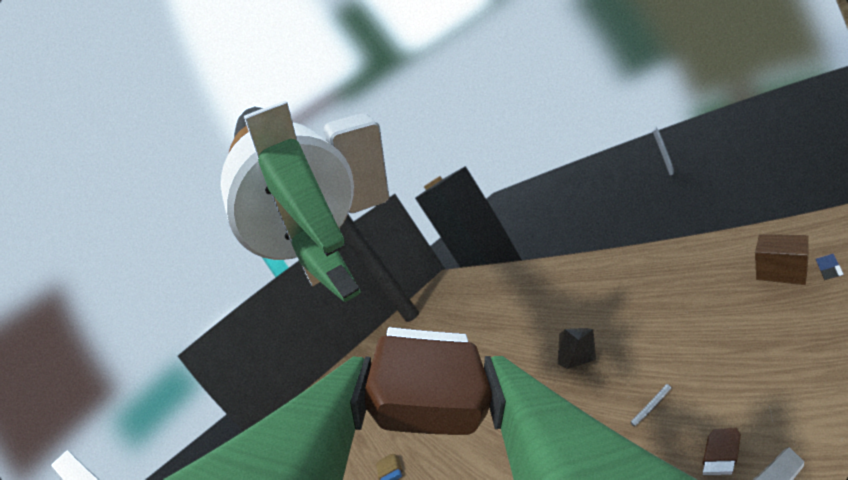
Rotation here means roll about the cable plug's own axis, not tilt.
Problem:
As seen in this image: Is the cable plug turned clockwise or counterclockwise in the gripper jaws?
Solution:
Clockwise
